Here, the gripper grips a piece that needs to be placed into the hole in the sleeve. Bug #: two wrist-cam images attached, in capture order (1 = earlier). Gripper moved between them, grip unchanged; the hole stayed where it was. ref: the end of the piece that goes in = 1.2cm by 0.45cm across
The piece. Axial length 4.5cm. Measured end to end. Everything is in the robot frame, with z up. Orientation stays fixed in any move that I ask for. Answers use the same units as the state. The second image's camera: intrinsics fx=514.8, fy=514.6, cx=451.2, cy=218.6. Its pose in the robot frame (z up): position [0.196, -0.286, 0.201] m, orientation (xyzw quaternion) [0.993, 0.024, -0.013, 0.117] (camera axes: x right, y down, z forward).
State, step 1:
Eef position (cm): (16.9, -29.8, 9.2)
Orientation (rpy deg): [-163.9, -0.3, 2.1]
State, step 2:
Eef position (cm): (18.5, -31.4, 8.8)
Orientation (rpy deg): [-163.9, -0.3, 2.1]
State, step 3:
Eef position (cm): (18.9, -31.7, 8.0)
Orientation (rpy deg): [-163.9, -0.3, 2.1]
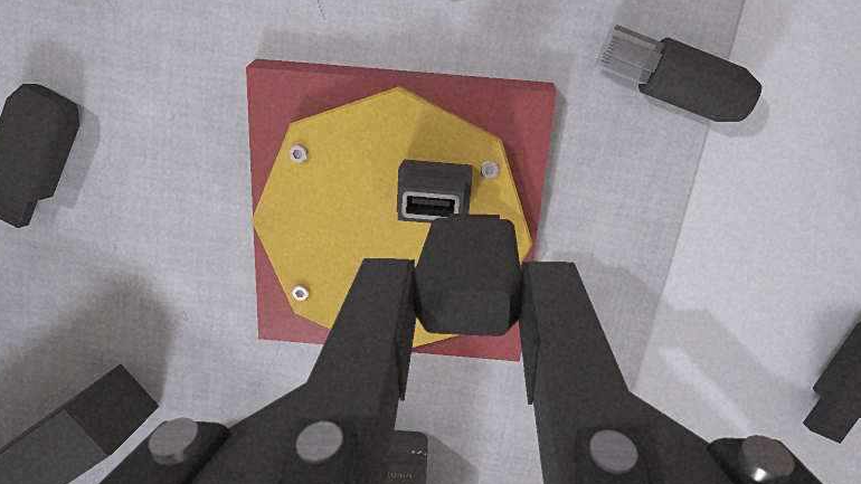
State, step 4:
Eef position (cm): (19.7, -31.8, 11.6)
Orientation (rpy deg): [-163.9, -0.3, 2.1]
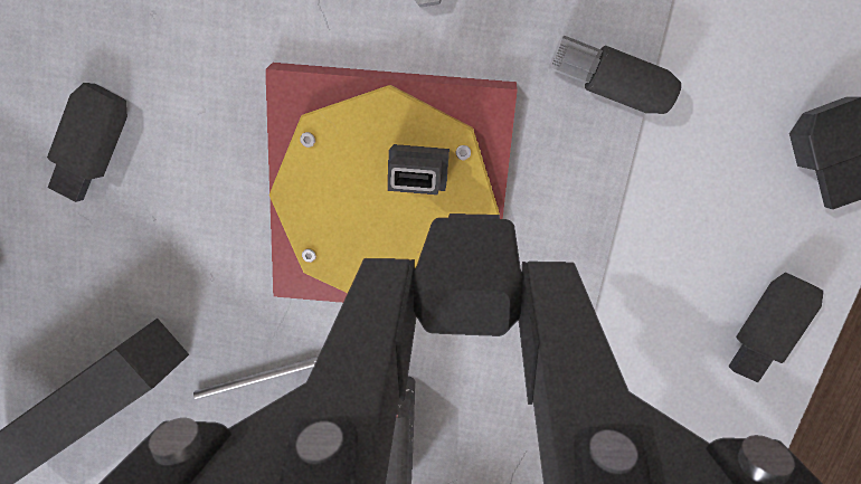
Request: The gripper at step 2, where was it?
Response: (18.5, -31.4, 8.8)

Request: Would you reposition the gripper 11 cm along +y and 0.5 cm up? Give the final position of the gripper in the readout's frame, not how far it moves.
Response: (19.7, -20.8, 12.1)
